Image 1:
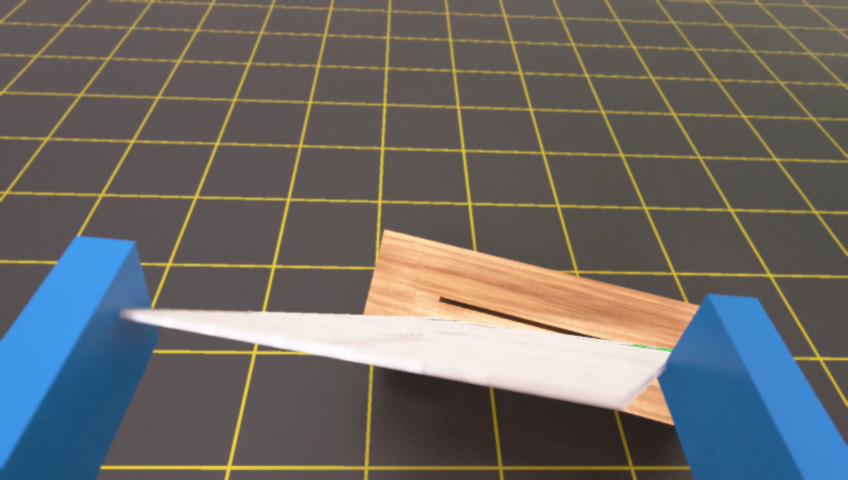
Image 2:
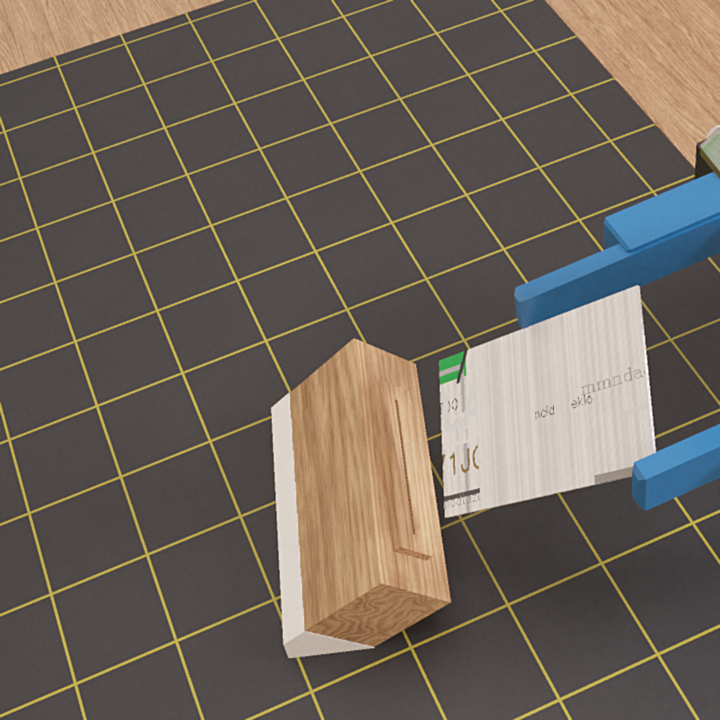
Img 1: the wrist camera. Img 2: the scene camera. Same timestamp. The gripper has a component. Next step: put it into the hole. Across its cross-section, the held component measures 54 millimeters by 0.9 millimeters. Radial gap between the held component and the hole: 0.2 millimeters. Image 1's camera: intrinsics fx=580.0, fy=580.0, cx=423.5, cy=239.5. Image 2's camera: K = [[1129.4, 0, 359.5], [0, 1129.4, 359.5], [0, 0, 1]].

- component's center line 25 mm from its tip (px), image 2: (494, 421)
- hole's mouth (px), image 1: (543, 326)
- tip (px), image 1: (546, 334)
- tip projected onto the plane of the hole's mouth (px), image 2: (405, 464)
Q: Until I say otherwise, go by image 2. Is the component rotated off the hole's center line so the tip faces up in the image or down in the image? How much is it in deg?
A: 13 degrees up
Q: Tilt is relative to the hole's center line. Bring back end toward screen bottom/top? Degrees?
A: Toward screen top, 13°
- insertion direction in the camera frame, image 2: [-0.62, 0.51, 0.59]
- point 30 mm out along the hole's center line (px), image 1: (549, 339)
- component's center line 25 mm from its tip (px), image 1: (512, 335)
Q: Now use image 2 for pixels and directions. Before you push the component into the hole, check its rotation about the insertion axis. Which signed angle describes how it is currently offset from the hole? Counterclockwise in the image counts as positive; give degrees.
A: +8°
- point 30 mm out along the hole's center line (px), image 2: (463, 422)
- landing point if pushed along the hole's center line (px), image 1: (542, 326)
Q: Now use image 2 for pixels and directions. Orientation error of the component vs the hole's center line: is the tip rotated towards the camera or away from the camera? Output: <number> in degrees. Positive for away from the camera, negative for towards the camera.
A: 12
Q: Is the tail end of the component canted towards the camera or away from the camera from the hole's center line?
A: towards
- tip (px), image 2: (442, 437)
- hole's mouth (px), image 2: (405, 464)
